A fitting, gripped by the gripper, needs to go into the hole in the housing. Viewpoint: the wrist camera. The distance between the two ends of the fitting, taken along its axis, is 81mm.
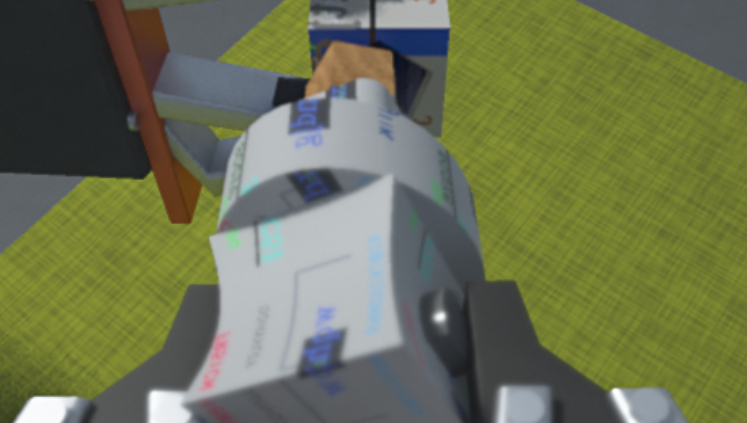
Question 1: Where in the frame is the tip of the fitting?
(354, 78)

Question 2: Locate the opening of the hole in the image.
(379, 86)

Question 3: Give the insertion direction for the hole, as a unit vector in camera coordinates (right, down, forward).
[-0.02, -0.79, 0.62]

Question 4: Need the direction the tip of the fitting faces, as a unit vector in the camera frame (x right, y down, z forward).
[-0.03, -0.74, 0.67]

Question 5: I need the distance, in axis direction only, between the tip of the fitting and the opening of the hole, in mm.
0.8 mm

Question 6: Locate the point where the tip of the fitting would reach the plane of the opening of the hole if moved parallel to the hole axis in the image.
(354, 75)

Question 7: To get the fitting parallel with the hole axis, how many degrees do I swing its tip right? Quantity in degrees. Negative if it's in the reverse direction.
1

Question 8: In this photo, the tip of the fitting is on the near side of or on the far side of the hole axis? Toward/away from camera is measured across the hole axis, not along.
near side

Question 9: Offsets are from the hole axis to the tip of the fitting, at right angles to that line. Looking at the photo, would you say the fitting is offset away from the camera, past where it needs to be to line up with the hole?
No

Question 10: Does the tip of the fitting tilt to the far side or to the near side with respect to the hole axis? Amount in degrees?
far side, 4 degrees

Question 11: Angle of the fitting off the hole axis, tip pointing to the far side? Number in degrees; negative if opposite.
4

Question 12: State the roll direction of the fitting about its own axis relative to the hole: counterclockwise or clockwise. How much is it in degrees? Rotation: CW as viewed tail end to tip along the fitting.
counterclockwise, 24 degrees

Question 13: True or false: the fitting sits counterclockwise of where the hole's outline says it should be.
True.
